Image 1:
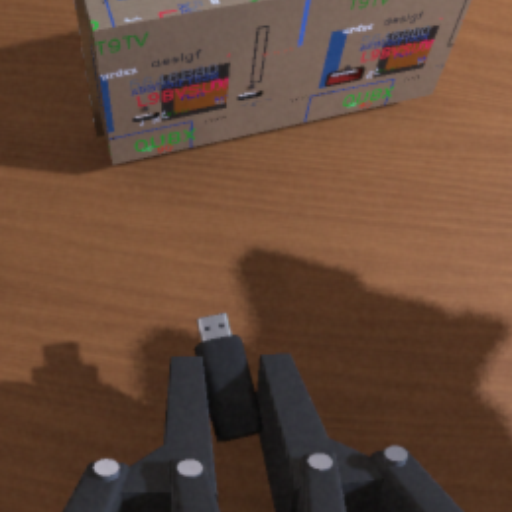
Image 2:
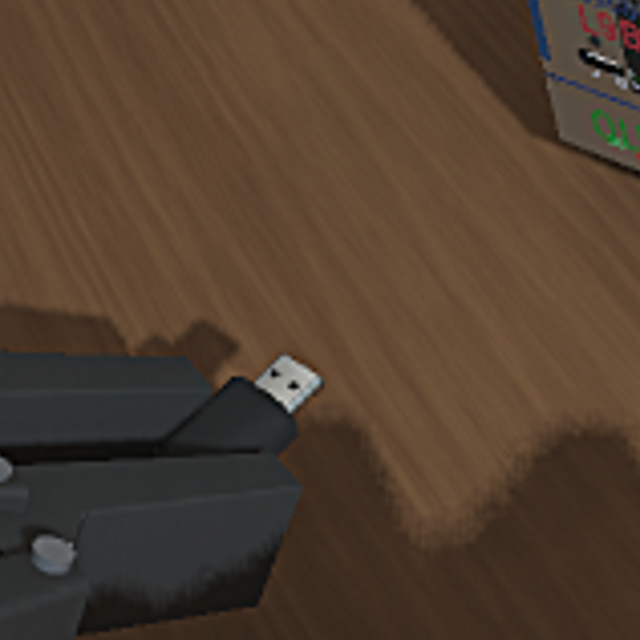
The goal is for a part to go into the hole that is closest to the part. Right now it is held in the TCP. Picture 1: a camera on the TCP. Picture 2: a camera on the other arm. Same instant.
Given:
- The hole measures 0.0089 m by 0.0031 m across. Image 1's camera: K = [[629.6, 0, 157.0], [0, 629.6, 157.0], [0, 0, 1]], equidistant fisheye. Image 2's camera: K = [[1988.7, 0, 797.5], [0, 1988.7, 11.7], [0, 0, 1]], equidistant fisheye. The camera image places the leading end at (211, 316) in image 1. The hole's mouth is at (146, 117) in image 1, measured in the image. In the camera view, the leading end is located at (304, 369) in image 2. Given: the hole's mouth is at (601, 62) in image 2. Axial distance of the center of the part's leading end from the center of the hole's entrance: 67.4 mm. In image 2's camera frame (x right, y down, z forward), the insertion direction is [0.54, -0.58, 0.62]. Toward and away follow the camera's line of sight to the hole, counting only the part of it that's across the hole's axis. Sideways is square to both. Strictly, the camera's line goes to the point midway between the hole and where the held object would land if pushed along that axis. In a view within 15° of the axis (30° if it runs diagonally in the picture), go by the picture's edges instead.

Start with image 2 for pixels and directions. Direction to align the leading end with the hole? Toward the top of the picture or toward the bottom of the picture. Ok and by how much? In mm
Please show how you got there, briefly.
Leading end at (304, 369), hole at (601, 62)
Gap along the axis ≈ 67.4 mm
Pushed straight in, it lands at (605, 65)
Its miss has a component of 4.6 px toward the bottom of the picture
Scale that way ≈ 6.74 px/mm
Offset = 4.6 / 6.74 = 0.7 mm
So: 0.7 mm up

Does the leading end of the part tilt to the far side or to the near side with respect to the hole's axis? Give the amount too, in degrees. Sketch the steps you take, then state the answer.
Leading end at (304, 369)
10 mm back along its center line: (251, 419)
If it were straight, that would be at (254, 419)
The difference has a component of 1.3 px to the far side
At about 2.46 px/mm, that's 1.3 / 2.46 = 0.5 mm
Its back end leans asin(0.5 / 10) = 3° that way, so its leading end points to the near side
So: 3° to the near side

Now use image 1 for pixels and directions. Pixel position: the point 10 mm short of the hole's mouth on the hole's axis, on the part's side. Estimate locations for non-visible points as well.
(153, 142)

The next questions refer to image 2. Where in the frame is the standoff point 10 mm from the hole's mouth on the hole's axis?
(560, 103)

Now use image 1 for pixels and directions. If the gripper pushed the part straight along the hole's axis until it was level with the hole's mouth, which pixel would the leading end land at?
(148, 117)
